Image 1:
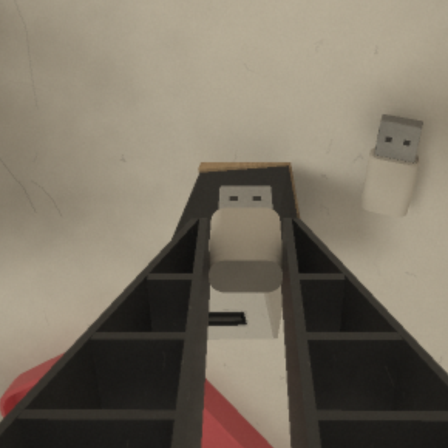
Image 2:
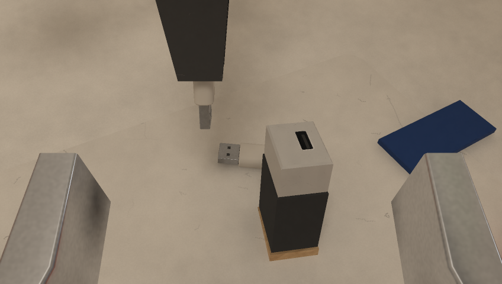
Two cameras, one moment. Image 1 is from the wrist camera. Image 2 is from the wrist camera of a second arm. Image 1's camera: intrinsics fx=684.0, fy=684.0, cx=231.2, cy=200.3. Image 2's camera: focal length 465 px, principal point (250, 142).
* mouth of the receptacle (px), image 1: (223, 318)
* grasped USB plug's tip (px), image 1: (245, 194)
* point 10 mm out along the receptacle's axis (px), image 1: (216, 344)
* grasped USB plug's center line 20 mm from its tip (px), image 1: (245, 243)
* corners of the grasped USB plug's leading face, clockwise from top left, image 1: (219, 185), (271, 185), (270, 202), (220, 202)
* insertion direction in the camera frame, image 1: [0.18, -0.55, 0.82]
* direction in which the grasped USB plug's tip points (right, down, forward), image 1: [0.02, -0.53, 0.85]
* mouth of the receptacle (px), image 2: (303, 140)
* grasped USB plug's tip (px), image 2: (206, 122)
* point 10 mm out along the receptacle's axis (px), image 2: (306, 122)
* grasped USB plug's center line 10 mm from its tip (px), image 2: (205, 102)
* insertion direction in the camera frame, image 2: [-0.04, 0.76, 0.64]
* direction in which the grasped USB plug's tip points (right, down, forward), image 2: [-0.01, 0.86, 0.51]
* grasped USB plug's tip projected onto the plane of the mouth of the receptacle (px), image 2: (206, 128)
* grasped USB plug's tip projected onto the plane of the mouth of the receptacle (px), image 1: (247, 187)
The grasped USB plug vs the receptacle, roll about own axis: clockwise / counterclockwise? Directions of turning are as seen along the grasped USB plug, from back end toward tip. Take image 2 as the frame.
clockwise
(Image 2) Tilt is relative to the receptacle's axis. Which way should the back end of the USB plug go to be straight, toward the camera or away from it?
Toward the camera, by 9.2°.
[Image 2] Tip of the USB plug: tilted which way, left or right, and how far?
2.1° to the right
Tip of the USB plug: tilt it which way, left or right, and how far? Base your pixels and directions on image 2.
2.1° to the left
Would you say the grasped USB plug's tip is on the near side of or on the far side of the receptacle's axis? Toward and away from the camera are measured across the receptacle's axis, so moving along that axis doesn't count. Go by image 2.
far side
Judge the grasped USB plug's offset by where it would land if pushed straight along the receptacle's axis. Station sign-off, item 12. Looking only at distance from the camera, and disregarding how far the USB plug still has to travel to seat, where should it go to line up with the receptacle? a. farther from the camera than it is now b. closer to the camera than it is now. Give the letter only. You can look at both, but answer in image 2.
b
